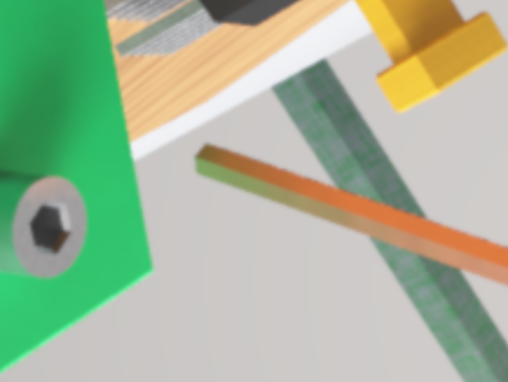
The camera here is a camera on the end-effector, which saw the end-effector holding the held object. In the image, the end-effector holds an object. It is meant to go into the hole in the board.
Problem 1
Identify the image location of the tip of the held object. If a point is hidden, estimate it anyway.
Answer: [205, 159]

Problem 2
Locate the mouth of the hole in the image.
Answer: [51, 227]

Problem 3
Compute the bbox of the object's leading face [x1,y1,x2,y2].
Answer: [193, 142, 218, 175]

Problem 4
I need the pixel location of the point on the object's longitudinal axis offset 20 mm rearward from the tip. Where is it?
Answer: [378, 220]

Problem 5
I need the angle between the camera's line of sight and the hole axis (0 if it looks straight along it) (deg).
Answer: 50

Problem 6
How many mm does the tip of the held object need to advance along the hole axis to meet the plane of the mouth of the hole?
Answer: 2 mm

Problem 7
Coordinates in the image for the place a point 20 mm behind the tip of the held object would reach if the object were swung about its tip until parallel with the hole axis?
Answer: [401, 182]

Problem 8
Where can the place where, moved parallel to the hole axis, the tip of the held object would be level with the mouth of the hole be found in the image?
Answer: [185, 156]

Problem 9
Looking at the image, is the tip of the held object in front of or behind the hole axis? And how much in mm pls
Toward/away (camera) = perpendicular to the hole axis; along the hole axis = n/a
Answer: 16 mm behind

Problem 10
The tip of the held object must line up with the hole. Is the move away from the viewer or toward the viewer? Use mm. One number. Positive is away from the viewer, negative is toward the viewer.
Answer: -16

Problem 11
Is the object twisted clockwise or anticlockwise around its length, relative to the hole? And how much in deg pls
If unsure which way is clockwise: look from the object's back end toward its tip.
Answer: 3° anticlockwise

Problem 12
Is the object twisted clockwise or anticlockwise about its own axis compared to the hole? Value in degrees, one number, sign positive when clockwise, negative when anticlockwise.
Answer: -3

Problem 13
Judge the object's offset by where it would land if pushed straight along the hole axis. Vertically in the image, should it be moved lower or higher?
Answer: Lower

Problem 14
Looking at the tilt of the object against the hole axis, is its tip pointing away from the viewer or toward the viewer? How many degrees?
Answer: 8° away

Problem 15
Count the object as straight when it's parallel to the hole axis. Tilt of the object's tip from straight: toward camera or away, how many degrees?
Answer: Away, 8°

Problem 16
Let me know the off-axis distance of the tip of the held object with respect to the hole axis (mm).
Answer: 18
